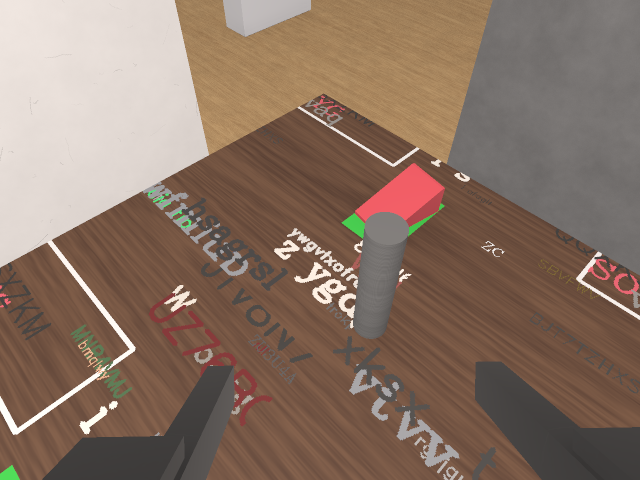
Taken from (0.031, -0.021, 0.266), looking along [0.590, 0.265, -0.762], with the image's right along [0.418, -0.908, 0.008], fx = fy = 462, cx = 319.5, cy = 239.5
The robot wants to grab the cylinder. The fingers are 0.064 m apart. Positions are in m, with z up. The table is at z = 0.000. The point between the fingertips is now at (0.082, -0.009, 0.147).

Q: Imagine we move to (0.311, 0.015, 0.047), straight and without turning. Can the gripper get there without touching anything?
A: Yes.

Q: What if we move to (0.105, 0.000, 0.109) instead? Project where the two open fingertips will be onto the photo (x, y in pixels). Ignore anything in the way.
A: (259, 362) and (434, 359)

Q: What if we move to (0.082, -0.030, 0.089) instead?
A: (308, 474) and (489, 471)

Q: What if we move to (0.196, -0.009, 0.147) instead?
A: (380, 142) and (534, 141)
